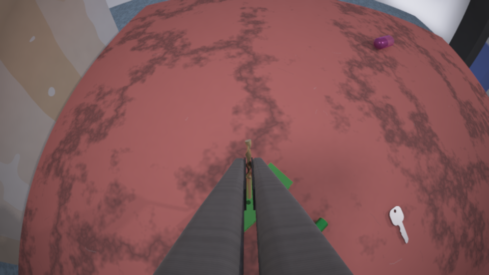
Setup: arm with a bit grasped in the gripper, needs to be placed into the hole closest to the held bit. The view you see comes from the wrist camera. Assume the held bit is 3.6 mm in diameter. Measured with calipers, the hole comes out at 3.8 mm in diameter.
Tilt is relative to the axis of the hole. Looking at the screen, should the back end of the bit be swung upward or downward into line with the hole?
downward
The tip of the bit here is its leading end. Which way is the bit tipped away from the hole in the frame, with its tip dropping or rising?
dropping
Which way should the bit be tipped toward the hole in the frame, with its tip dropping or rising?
rising
